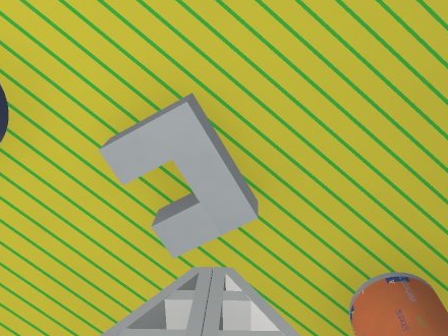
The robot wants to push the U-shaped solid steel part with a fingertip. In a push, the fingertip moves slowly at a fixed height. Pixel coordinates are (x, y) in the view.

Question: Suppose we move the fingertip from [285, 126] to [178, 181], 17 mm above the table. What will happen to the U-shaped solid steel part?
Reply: It slides along with almost no turn.
